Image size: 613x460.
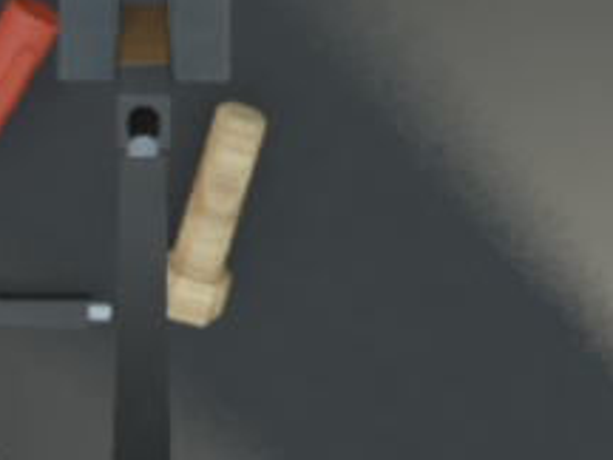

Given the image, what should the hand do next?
It's lined up and straight, so push it straight in.
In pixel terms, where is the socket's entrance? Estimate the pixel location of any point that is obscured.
[143, 124]
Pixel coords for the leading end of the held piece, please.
[143, 152]
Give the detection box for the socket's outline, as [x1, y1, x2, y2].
[126, 106, 160, 142]
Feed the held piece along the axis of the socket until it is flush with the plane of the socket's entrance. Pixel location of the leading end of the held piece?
[143, 124]
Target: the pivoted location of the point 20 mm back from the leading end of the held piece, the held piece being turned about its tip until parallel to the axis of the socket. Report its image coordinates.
[142, 270]
